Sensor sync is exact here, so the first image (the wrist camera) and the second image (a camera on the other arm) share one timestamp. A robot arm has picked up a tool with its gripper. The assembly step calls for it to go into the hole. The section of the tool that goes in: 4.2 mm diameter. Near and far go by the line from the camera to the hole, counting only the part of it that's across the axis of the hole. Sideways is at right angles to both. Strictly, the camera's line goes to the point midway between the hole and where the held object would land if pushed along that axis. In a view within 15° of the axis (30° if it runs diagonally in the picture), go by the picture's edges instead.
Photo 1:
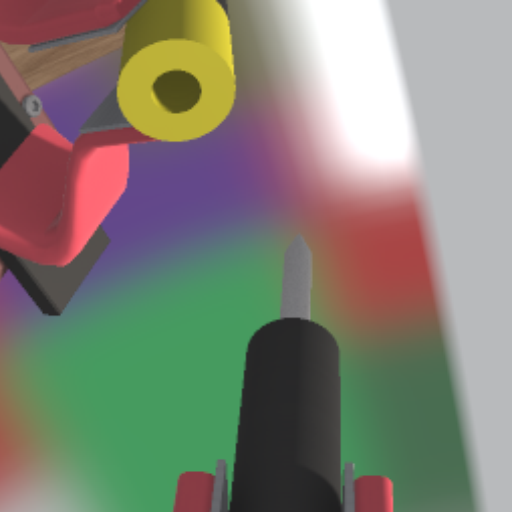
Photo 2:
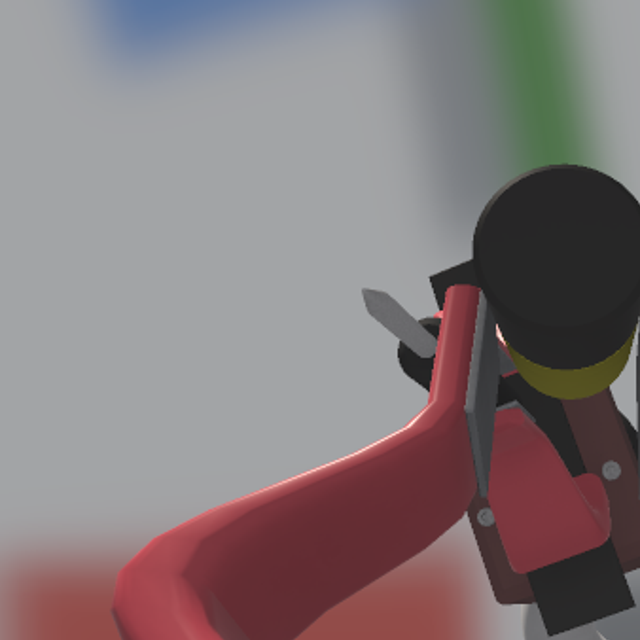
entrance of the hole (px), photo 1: (176, 91)
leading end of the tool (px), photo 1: (299, 235)
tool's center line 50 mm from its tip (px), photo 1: (288, 451)
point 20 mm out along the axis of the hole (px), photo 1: (175, 162)
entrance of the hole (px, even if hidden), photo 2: (570, 338)
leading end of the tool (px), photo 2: (363, 290)
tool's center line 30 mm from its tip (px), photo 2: (427, 347)
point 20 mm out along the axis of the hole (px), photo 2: (572, 364)
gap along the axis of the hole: 2.5 mm
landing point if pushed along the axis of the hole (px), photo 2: (359, 285)
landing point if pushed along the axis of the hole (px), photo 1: (297, 226)

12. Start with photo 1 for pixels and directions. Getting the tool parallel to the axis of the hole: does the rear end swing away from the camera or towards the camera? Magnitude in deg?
away, 6 degrees

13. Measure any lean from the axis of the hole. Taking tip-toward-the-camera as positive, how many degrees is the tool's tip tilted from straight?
-6 degrees

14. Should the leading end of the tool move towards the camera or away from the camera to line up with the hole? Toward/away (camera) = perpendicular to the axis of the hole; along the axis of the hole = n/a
towards

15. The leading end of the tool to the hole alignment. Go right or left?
left

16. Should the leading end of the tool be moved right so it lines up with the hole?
no

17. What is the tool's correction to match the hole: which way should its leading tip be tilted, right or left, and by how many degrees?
Left, 7 degrees

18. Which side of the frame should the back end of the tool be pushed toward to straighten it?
Right
